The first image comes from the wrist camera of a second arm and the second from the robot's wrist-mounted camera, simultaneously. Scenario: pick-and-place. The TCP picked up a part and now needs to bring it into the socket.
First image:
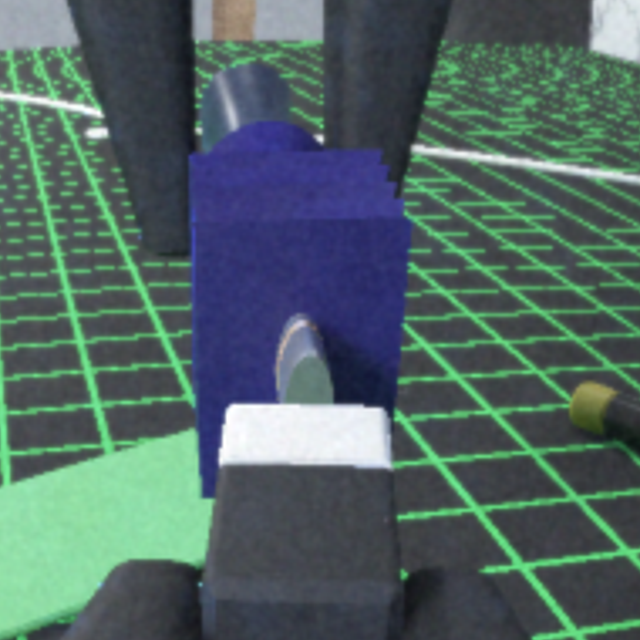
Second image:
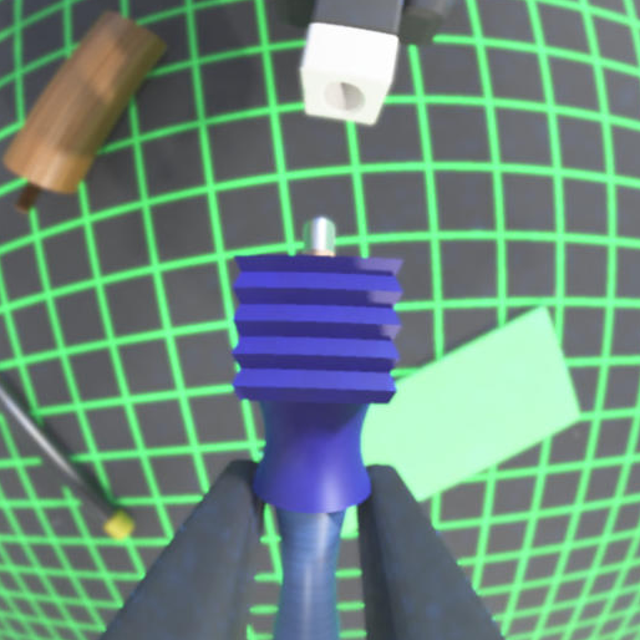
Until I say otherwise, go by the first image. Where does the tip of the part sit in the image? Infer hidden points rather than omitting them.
(308, 408)

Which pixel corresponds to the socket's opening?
(304, 515)

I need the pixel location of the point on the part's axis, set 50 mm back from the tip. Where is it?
(262, 191)

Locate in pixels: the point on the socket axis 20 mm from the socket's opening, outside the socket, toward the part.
(307, 401)

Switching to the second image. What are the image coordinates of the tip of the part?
(319, 227)

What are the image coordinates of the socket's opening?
(341, 99)

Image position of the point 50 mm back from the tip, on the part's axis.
(310, 519)

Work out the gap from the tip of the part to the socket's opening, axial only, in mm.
22 mm

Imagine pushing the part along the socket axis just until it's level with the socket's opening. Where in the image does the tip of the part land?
(340, 103)

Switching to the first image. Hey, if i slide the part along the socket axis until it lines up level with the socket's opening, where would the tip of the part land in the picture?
(305, 534)

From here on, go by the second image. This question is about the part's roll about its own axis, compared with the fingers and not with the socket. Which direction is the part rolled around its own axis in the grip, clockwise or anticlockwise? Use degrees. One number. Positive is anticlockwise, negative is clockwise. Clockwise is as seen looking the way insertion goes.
0

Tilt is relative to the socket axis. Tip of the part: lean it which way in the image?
Right

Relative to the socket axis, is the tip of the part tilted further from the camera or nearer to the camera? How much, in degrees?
Further, 8°

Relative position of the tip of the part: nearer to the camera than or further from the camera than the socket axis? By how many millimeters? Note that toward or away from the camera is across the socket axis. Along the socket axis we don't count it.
Further, 2 mm

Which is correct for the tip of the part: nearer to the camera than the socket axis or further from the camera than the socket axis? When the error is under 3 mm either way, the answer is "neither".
neither

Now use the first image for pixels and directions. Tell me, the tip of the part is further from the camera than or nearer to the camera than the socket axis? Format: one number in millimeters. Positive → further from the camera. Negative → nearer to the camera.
2
